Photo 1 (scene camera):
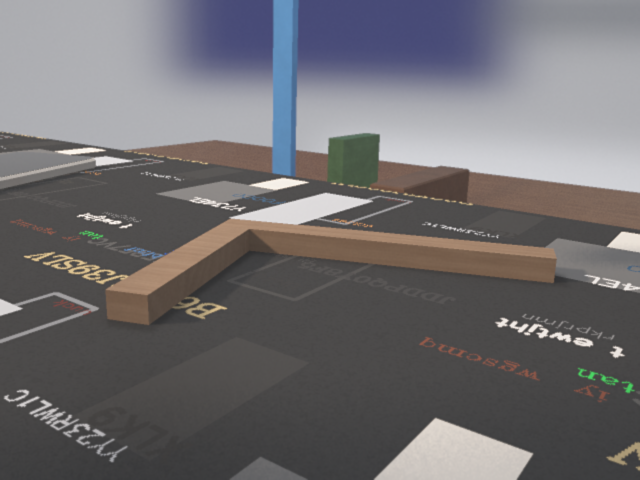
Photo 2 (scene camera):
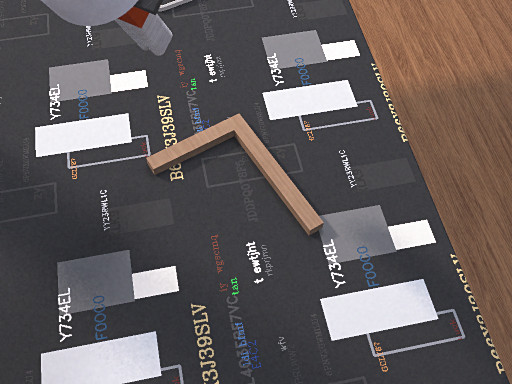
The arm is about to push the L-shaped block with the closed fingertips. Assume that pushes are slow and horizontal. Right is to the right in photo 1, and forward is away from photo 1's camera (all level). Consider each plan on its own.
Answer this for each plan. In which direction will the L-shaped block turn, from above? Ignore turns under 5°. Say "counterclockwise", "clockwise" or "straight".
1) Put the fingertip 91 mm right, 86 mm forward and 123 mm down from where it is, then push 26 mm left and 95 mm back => straight
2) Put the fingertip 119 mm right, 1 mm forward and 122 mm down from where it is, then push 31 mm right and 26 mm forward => counterclockwise
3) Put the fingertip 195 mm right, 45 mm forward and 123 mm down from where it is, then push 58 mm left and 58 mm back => clockwise
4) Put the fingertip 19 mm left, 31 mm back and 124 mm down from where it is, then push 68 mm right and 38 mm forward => counterclockwise
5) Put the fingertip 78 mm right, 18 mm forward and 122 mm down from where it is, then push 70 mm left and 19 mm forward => straight
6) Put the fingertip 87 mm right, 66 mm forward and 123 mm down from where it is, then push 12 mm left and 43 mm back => straight
